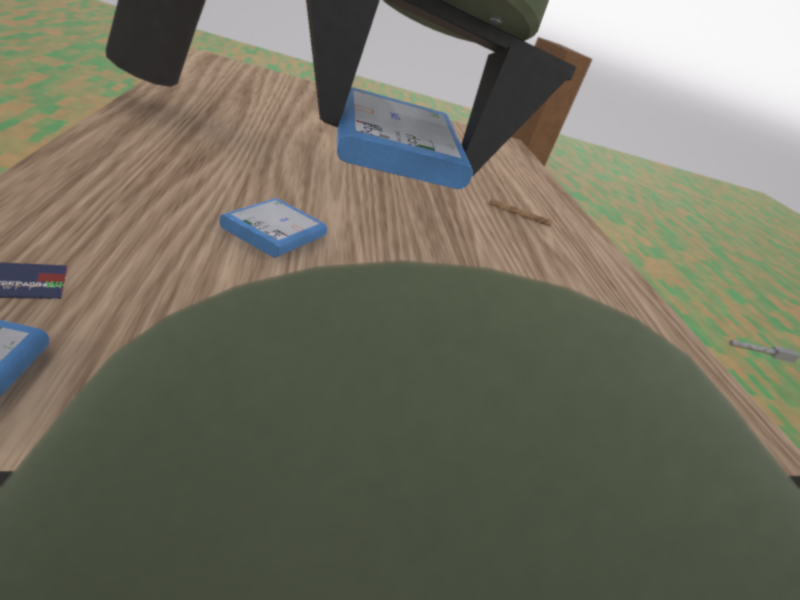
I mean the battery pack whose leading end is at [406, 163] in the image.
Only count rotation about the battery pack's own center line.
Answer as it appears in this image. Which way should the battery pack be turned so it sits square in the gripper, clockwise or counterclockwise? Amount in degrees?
6.7° clockwise
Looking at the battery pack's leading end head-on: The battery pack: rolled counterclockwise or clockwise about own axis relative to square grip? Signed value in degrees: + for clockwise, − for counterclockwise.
-6.7
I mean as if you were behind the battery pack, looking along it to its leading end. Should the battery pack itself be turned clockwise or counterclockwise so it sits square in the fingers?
counterclockwise
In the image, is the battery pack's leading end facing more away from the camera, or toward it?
toward
